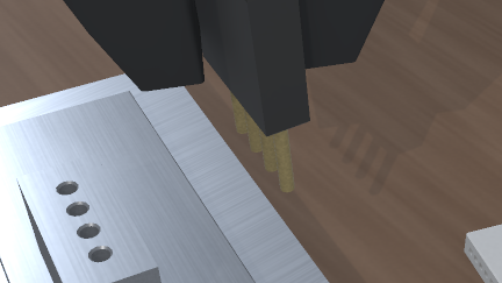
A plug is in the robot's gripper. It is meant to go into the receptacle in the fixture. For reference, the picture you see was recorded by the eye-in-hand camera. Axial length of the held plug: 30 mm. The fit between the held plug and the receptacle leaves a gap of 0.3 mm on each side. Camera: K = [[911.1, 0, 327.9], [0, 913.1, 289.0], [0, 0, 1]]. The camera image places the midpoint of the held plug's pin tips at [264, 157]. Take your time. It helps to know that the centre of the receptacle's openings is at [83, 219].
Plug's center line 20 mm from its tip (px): [245, 31]
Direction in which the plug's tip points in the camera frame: [0.07, 0.69, 0.72]
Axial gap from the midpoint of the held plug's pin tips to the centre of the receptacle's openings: 1.5 mm
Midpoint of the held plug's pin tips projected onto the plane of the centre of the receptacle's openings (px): [265, 166]
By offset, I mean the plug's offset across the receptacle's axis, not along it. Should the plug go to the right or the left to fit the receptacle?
It should go to the left.
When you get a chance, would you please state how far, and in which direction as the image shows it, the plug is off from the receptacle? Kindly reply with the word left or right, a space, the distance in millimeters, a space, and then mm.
right 25.7 mm
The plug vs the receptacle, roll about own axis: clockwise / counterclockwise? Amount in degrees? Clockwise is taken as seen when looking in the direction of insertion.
0°
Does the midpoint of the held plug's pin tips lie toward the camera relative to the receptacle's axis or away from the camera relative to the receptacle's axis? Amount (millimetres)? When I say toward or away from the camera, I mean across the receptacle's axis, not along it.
Away, 5.8 mm
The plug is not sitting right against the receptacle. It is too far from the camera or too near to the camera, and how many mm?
Too far from the camera, by 5.8 mm.
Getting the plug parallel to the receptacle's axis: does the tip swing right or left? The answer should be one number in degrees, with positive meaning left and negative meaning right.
3
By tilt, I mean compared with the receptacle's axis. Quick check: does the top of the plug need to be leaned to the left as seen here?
No.
